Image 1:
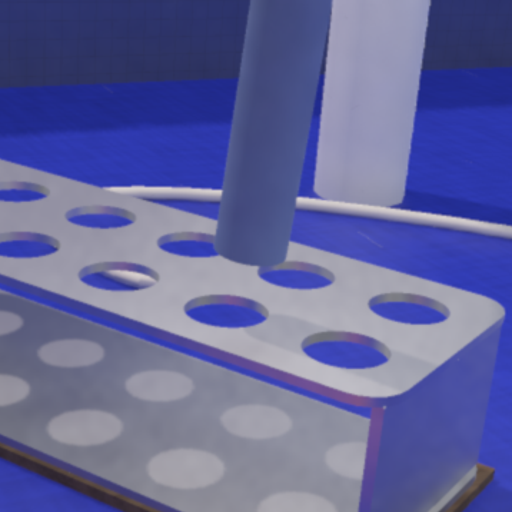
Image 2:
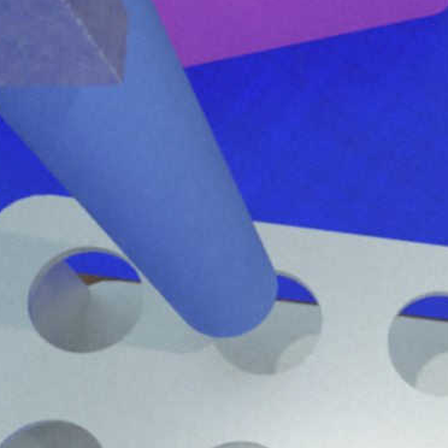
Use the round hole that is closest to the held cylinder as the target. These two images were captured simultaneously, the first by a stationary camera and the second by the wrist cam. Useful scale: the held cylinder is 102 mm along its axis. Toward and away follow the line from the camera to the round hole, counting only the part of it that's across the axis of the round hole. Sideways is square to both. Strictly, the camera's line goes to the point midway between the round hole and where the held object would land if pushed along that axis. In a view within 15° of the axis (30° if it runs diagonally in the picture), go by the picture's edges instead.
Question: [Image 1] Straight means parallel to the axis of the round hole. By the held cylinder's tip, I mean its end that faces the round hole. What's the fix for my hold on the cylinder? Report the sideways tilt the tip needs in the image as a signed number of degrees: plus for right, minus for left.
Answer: 4°

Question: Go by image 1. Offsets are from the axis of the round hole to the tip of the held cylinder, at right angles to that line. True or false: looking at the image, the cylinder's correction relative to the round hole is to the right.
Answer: False

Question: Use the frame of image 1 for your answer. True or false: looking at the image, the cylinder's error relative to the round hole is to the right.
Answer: True

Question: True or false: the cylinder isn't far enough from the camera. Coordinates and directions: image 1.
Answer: True

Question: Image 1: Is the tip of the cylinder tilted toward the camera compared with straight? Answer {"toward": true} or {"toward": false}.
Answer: {"toward": false}

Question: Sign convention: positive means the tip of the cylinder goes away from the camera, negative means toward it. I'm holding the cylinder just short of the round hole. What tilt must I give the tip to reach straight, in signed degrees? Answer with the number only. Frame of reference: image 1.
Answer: -2
